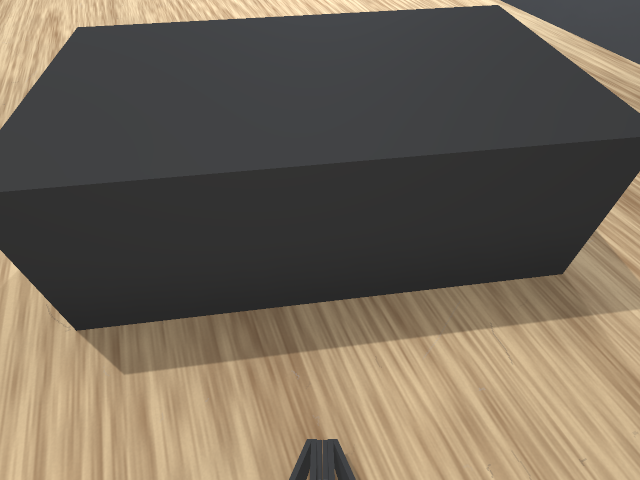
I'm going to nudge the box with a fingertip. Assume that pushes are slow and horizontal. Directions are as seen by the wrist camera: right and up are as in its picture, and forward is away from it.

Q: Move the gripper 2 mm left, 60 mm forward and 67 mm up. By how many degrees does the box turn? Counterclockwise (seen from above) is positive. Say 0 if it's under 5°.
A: 0

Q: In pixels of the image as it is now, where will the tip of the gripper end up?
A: [316, 234]
